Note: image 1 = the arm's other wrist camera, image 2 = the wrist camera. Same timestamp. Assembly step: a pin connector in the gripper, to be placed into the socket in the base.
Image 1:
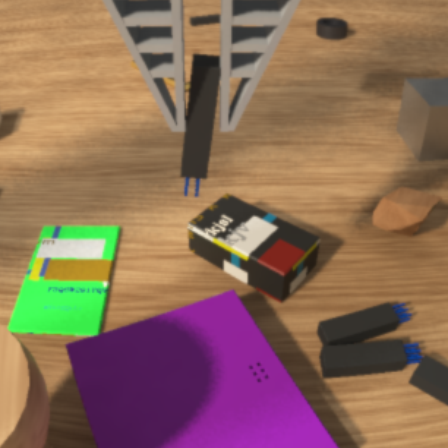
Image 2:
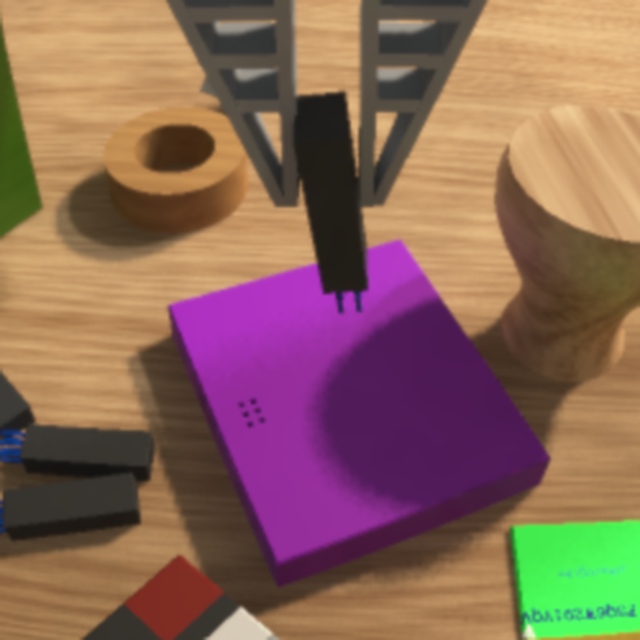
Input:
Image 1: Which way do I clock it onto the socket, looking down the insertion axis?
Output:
Counterclockwise
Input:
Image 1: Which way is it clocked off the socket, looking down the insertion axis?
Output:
Clockwise
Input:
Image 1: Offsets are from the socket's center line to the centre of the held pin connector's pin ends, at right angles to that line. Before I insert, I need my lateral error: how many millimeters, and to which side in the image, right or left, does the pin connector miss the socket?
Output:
17.8 mm, left
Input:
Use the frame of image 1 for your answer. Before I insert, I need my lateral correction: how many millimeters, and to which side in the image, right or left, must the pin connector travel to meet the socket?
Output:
17.8 mm, right
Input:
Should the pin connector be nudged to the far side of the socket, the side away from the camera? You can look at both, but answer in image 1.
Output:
No
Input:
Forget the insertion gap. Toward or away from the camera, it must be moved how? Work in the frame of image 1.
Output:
Toward the camera
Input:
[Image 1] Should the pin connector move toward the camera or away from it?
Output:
toward
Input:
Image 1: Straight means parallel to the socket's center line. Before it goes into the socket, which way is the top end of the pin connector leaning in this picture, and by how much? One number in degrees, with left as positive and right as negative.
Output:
-8°
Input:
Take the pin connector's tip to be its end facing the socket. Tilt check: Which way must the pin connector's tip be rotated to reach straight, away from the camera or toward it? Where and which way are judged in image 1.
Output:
The tip must be rotated 4° away from the camera.
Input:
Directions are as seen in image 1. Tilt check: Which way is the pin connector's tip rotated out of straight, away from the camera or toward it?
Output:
The tip is rotated 4° toward the camera.
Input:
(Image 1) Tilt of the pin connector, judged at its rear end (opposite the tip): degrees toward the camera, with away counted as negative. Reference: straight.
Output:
-4°
